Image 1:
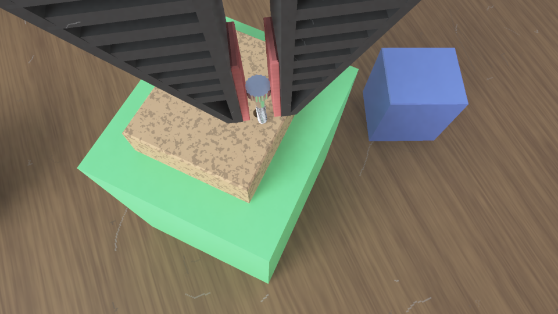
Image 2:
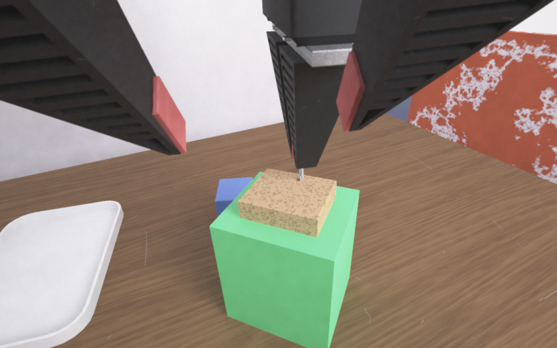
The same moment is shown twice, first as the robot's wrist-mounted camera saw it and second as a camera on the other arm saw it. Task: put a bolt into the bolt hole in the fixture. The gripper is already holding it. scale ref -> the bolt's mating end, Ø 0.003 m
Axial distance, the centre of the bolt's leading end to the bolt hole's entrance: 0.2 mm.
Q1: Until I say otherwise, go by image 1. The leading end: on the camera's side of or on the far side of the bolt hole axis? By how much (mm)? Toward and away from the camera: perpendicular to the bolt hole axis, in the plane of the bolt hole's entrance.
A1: Camera's side, 2.7 mm

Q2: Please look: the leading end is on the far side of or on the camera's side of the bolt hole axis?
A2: Camera's side

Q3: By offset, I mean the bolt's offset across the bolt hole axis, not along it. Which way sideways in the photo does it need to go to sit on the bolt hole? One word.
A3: left

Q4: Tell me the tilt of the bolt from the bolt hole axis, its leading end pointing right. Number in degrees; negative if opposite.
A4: +3.0
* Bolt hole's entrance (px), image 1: (258, 112)
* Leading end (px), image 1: (262, 119)
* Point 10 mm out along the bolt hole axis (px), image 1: (258, 96)
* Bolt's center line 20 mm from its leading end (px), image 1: (257, 85)
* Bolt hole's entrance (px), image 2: (297, 180)
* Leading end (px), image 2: (301, 178)
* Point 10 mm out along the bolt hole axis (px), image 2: (297, 167)
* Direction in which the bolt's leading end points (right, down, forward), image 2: [0.03, 0.83, 0.56]
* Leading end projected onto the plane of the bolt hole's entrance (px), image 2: (301, 178)
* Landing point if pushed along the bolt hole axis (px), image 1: (262, 120)
